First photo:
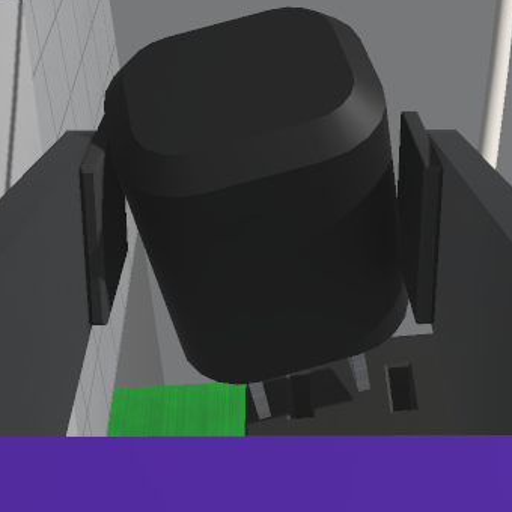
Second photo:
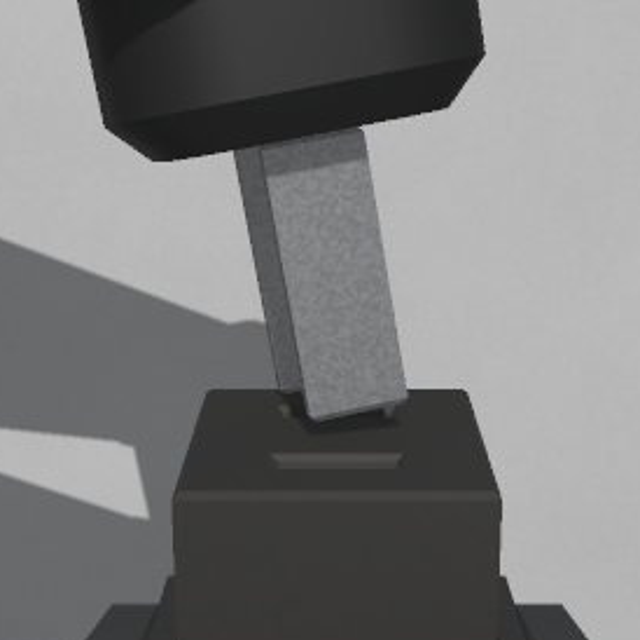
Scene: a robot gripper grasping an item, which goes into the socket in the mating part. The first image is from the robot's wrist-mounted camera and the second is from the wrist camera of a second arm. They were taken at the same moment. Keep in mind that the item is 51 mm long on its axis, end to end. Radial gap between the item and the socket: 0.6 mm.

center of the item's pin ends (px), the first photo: (309,385)
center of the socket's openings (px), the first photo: (350,390)
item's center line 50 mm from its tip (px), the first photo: (236,83)
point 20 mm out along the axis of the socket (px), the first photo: (338,267)
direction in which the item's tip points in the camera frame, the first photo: [0.17, 0.71, 0.69]
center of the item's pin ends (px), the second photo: (340,397)
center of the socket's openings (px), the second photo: (336,434)
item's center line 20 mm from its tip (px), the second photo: (284,82)
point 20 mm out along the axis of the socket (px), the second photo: (336,103)
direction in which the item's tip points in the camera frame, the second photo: [0.18, 0.93, 0.33]
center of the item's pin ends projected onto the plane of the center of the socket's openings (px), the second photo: (340,415)
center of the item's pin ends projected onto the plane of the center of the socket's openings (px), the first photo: (310,391)

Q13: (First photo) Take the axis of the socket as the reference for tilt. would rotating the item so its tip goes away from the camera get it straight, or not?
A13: no

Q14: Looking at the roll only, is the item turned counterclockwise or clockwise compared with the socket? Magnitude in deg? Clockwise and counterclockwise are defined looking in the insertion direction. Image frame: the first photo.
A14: counterclockwise, 10.7°

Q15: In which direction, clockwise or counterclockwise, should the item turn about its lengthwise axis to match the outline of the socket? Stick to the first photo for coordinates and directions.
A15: clockwise

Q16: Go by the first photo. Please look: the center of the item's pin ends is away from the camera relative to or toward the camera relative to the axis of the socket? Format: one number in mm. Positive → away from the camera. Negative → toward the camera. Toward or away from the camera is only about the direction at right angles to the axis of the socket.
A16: 0.4

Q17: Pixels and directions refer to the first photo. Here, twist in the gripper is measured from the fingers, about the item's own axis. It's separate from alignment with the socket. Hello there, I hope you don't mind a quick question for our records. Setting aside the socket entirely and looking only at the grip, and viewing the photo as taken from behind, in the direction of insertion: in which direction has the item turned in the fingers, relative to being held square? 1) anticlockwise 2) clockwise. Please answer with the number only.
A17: 1

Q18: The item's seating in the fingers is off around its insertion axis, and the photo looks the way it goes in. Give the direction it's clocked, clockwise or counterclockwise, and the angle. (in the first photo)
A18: counterclockwise, 11.7°

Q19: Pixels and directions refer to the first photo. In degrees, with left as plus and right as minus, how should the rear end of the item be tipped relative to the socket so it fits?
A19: -3.5°

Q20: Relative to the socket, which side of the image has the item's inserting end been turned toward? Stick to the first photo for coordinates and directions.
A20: Right

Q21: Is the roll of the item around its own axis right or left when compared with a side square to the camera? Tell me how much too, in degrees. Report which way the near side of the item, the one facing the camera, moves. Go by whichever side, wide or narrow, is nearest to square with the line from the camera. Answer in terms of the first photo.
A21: right, 2.2°

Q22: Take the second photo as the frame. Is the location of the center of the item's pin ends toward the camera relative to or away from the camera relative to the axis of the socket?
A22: away

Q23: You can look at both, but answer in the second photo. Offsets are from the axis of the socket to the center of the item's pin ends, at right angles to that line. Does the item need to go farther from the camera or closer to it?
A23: Closer to the camera, by 5.1 mm.

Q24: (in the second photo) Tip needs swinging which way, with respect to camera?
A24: Away from the camera.

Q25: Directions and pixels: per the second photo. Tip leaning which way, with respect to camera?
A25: Toward the camera.
